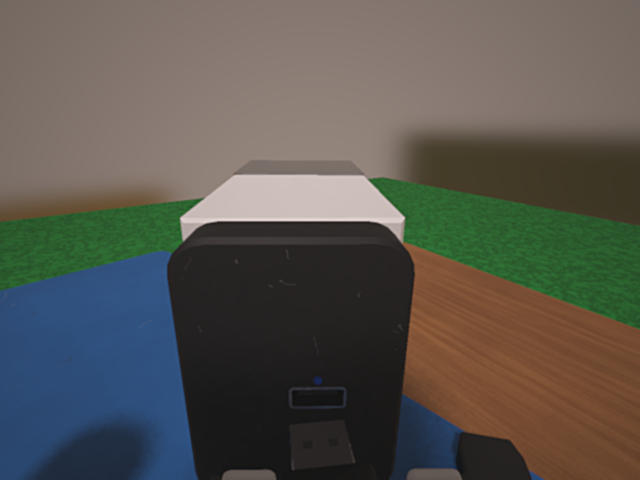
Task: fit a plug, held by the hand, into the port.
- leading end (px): x=316, y=429
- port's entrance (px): x=317, y=397
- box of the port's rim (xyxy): [291, 389, 343, 406]
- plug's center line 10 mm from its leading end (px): x=323, y=471
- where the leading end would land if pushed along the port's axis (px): x=315, y=400
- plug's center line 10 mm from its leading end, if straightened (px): x=318, y=473
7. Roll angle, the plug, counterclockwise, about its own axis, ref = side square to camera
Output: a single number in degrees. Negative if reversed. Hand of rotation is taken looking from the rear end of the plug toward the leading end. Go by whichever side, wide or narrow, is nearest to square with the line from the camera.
-7
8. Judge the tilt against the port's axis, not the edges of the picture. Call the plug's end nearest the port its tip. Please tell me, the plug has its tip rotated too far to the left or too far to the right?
Too far to the left.
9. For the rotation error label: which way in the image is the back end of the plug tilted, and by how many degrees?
Right, 6°
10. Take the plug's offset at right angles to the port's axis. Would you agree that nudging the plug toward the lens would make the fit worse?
No
